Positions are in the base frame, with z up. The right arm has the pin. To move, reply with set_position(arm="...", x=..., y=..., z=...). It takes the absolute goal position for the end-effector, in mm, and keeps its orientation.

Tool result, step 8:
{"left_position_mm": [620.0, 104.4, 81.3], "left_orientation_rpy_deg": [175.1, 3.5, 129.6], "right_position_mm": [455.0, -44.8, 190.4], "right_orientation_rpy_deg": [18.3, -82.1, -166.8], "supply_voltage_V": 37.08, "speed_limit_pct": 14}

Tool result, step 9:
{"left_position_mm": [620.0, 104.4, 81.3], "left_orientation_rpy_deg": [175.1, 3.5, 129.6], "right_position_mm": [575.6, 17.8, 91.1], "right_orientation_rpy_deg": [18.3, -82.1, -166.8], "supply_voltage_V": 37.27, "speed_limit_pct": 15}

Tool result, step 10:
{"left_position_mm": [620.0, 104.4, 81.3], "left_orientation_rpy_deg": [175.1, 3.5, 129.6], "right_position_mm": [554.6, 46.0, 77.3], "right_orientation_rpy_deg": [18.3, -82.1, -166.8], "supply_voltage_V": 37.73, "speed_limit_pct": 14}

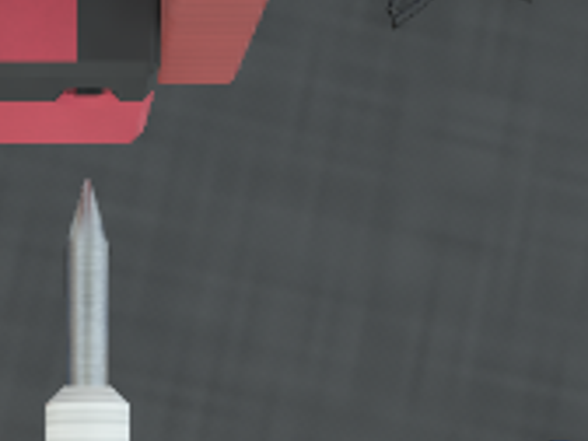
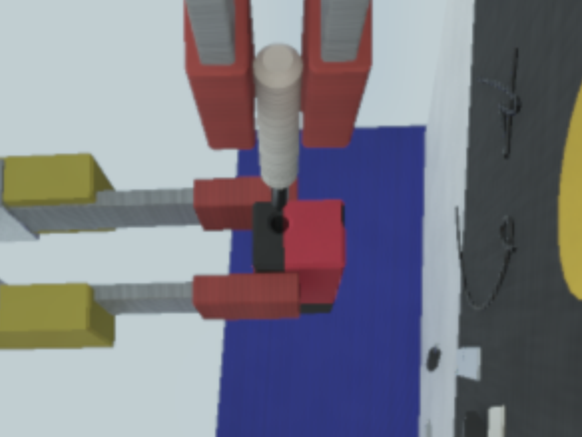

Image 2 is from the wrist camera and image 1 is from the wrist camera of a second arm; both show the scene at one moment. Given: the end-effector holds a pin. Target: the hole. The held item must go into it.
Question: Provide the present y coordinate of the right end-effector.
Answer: 46.0
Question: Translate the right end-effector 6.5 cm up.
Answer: set_position(arm="right", x=554.6, y=46.0, z=142.3)
